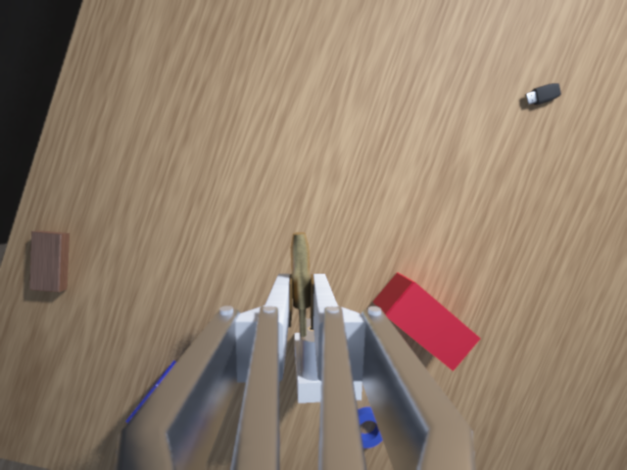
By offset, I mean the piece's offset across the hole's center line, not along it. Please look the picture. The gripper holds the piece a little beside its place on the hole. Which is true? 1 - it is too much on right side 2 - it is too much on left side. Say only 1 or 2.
2
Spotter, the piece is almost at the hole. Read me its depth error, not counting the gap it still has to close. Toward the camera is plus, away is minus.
+14.5 mm
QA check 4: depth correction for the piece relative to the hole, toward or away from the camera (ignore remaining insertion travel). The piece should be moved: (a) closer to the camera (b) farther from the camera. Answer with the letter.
b
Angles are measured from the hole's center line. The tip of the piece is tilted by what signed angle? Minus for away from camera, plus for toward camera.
-8°
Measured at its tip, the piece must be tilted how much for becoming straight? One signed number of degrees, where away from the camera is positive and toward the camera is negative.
-8°
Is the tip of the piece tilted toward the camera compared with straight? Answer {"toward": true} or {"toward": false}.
{"toward": false}
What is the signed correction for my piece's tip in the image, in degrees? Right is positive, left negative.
-2°
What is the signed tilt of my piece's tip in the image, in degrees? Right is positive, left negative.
2°
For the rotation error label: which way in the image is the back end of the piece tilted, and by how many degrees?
Left, 2°
